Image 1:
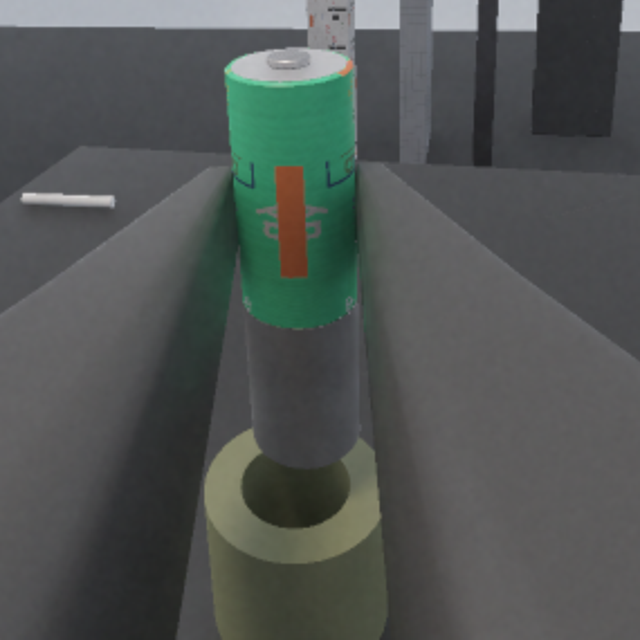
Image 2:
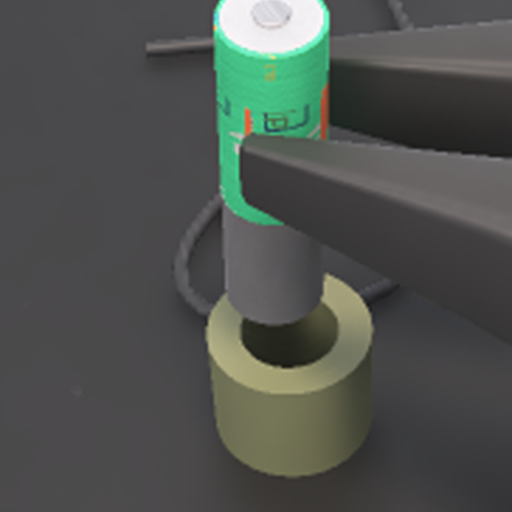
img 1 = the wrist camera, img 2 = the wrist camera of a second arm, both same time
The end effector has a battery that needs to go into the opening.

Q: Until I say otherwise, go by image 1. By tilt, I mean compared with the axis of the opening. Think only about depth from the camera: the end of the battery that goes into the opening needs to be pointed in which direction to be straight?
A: Toward the camera
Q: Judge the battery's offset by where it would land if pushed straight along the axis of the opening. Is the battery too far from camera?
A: Yes
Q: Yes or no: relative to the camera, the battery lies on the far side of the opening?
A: Yes
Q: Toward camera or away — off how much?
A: 2.9 mm away from the camera.
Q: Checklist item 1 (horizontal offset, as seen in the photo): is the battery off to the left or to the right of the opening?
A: Right
